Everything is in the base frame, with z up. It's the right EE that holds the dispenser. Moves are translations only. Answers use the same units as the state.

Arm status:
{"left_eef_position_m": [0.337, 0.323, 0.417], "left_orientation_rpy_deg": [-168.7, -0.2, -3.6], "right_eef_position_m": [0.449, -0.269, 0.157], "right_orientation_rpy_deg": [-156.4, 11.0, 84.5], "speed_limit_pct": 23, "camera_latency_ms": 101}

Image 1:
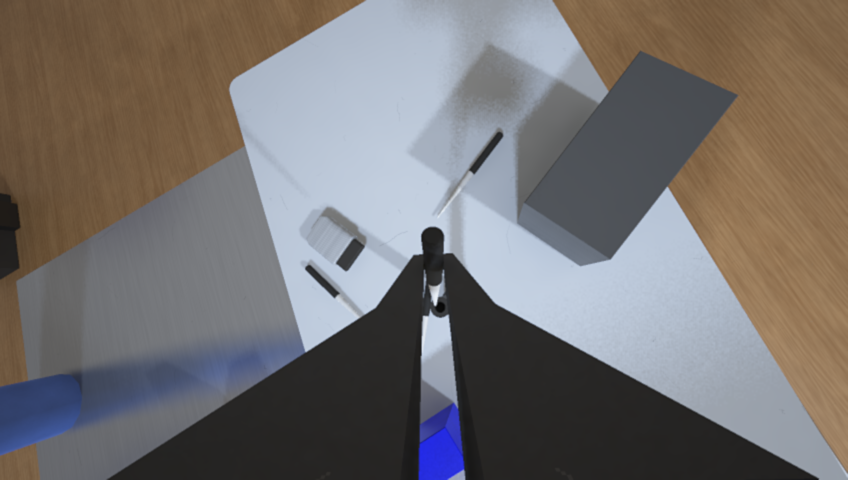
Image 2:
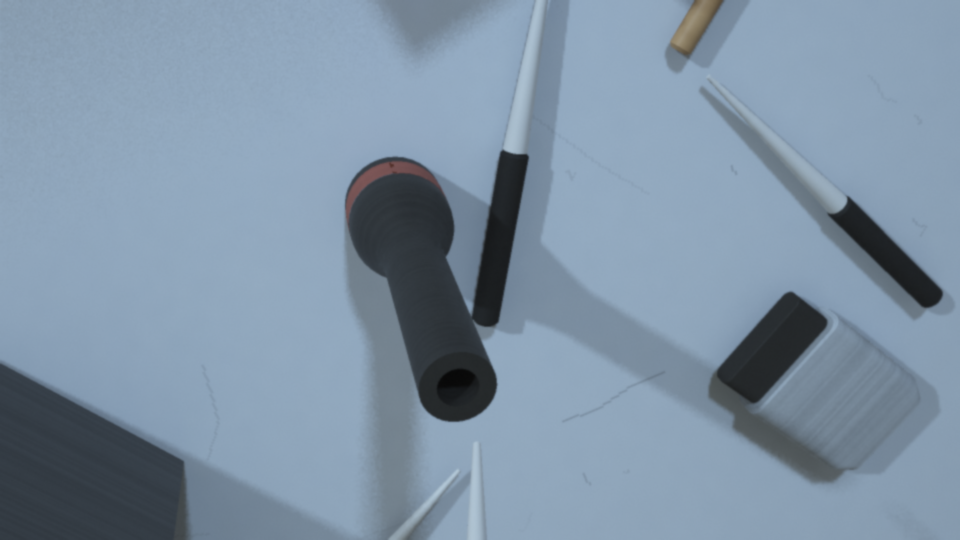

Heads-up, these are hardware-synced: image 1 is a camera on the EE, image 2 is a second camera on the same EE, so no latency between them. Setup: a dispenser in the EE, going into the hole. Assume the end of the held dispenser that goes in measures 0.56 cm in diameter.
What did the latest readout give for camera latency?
101 ms

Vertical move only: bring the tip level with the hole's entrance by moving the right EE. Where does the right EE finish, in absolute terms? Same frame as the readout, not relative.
[0.449, -0.269, 0.145]

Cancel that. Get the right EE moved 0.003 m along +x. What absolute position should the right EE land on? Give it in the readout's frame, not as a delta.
[0.452, -0.269, 0.157]
